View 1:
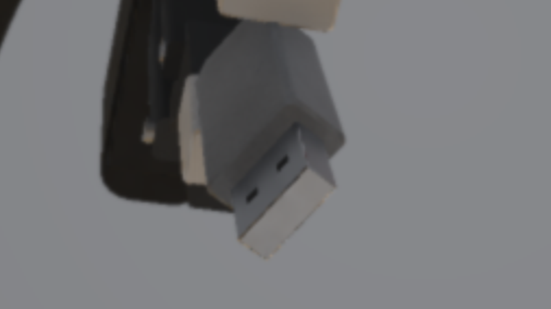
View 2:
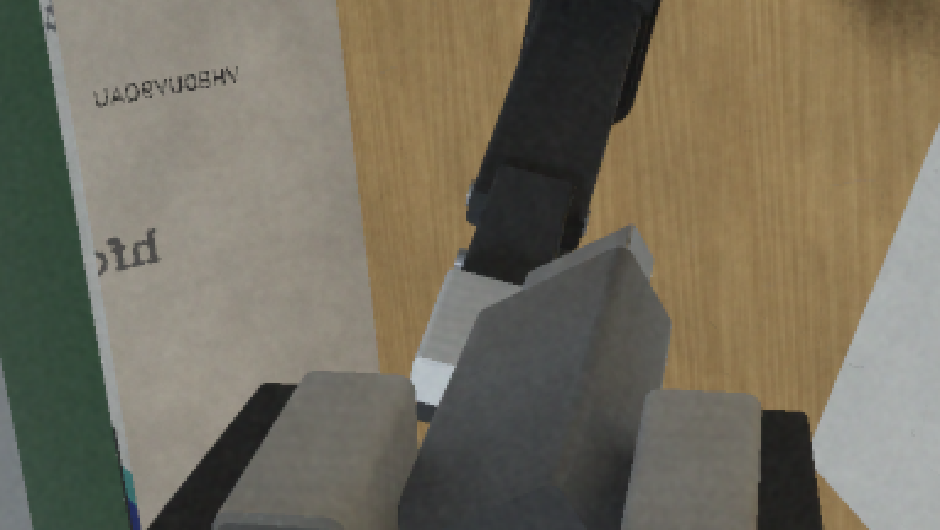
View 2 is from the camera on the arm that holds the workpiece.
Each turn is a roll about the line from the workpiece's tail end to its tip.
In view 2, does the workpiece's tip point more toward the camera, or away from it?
away
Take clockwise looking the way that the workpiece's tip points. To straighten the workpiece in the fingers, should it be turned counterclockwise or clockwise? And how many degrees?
29 degrees clockwise
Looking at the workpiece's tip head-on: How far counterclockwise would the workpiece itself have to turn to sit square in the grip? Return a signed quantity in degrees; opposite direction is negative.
29
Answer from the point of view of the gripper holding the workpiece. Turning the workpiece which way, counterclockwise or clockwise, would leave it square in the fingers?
clockwise
